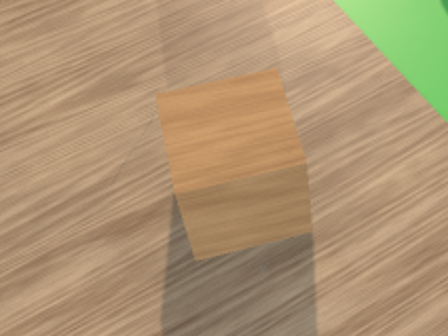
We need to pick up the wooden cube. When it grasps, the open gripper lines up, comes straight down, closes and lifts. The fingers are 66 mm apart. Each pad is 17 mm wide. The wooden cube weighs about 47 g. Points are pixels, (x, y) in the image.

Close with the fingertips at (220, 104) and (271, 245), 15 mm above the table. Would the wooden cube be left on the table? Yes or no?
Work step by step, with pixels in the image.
Way in: clear.
The fingers overlap it by 27 mm from their tips.
Width at the pads: 43 mm
Once gripped, the pads press on it head-on.
Weight: about 47 g
Center of mass: (236, 164), 3 mm horizontally from the middle of where it's gripped
The pads can hold that.
Answer: No
